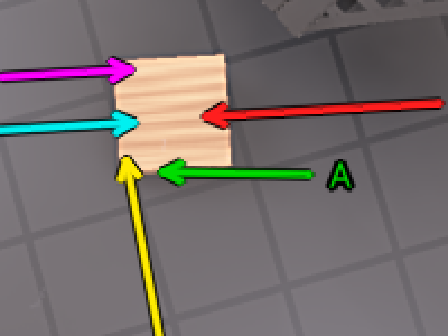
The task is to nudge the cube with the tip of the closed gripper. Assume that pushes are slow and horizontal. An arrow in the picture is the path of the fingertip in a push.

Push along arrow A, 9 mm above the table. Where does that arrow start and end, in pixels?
From (309, 174) to (162, 172)

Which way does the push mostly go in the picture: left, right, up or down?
left

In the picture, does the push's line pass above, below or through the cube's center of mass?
Below it

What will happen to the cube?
It slides, and turns clockwise by about 35° (seen from above).
